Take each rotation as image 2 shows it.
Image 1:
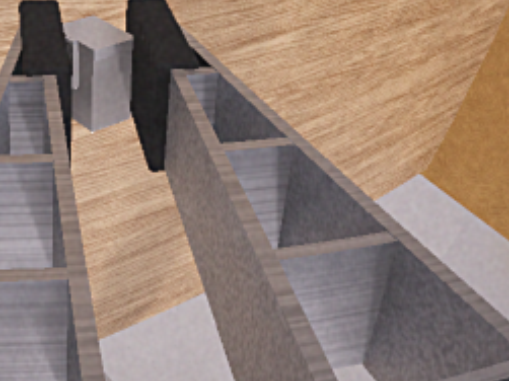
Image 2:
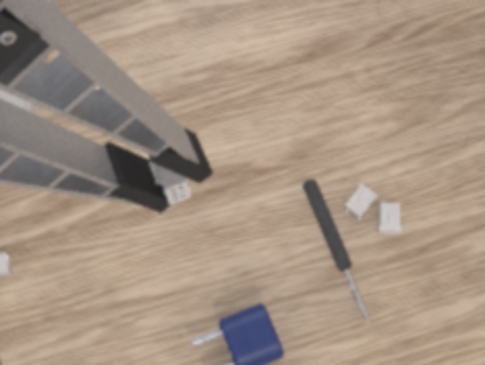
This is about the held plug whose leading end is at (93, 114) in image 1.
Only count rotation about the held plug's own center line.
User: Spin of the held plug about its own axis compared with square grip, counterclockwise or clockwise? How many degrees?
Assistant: clockwise, 30 degrees
